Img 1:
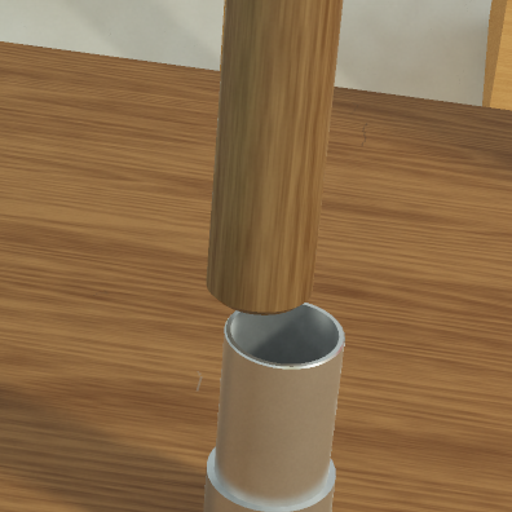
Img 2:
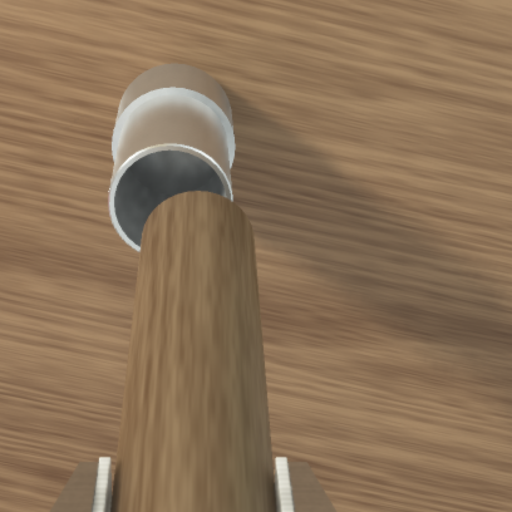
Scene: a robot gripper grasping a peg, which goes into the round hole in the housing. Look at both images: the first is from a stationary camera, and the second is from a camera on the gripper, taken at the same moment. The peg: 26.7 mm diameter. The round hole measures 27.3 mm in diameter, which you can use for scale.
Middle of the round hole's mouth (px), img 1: [285, 331]
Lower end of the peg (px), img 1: [258, 292]
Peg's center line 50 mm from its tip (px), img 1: [274, 107]
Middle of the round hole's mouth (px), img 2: [170, 203]
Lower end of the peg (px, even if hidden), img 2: [198, 238]
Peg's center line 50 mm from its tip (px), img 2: [196, 352]
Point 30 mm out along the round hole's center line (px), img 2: [167, 252]
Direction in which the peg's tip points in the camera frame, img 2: [0.01, -0.42, 0.91]
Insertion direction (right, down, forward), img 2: [0.00, -0.35, 0.94]
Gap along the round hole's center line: 8 mm
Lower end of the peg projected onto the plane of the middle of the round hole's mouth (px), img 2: [197, 226]
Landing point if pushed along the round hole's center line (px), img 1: [256, 318]
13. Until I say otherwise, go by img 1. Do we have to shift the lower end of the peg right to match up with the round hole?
Yes
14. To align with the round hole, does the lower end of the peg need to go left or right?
Right
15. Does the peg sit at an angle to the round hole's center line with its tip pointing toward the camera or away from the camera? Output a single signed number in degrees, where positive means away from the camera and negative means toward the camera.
-4
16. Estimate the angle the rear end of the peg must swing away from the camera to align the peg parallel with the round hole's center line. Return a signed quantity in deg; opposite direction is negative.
-4
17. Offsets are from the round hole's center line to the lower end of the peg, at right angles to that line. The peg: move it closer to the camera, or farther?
Closer
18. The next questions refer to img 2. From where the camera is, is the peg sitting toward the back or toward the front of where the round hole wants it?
back
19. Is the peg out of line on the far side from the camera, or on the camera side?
On the far side from the camera, 6 mm.
